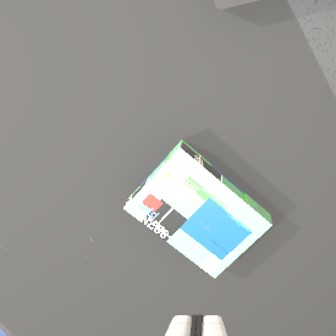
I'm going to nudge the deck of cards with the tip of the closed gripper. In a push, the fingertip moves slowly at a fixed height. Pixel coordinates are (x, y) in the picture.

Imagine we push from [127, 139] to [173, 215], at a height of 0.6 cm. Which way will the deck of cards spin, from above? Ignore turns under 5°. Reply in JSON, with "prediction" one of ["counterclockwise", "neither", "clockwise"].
{"prediction": "counterclockwise"}
